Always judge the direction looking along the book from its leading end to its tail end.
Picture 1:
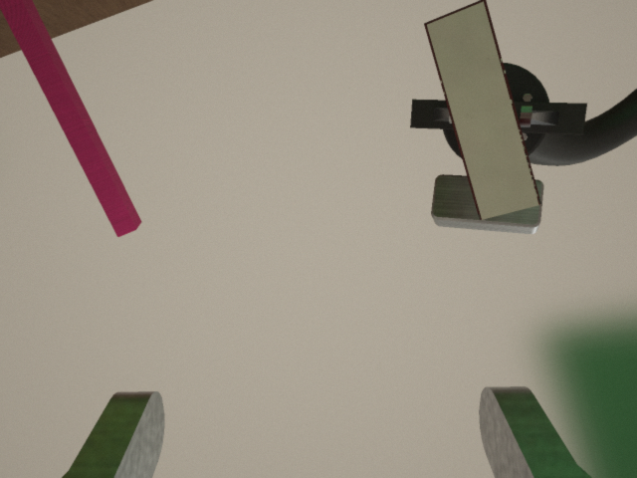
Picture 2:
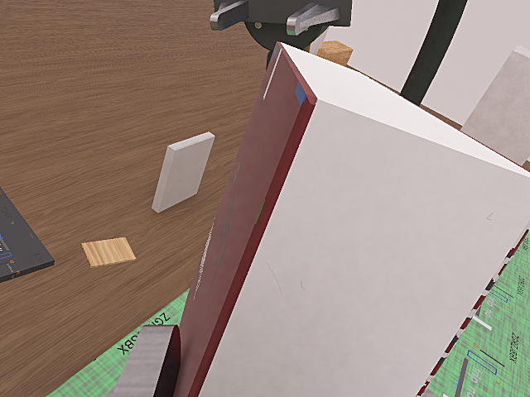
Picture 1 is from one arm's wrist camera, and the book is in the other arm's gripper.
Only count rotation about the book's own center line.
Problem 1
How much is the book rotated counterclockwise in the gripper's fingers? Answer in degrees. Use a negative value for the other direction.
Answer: 21
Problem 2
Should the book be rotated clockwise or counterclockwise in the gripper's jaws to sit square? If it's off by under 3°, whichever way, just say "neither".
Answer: Clockwise
